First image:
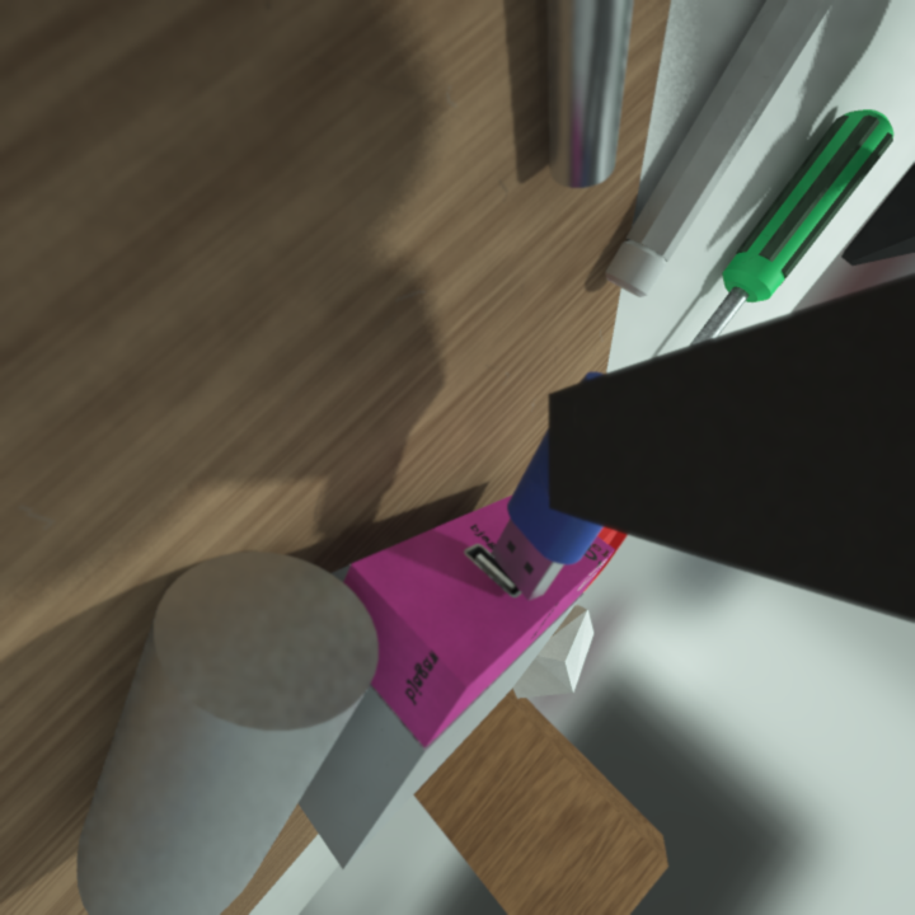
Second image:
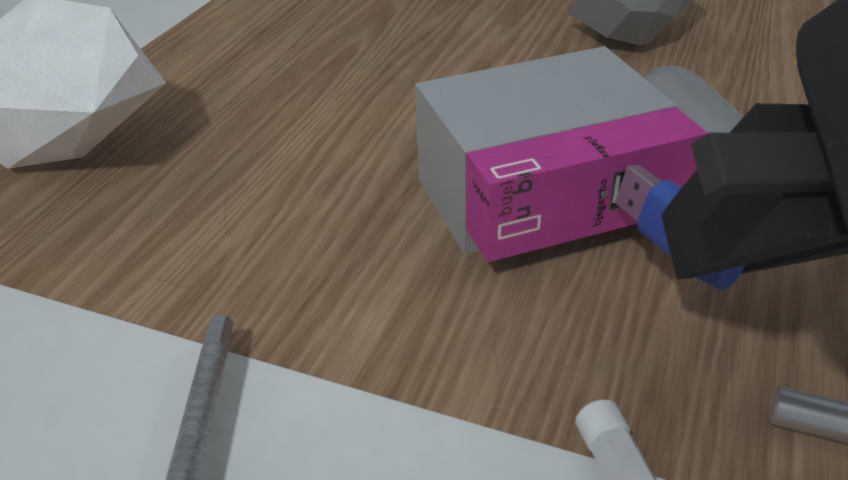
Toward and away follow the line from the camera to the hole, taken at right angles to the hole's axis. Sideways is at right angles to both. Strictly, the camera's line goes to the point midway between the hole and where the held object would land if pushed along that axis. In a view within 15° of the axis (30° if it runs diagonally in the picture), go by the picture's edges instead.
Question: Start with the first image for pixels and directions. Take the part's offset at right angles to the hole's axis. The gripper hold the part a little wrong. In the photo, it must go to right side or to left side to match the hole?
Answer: Left side
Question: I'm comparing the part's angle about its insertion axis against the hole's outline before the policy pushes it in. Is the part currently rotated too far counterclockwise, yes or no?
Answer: No.
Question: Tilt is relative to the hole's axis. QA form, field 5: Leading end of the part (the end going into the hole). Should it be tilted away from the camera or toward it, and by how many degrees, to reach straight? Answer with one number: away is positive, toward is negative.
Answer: -7.8°
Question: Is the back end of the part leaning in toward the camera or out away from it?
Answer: toward
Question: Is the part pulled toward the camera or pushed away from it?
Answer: pulled
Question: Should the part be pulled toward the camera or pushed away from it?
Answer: pushed
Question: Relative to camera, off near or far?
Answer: Near
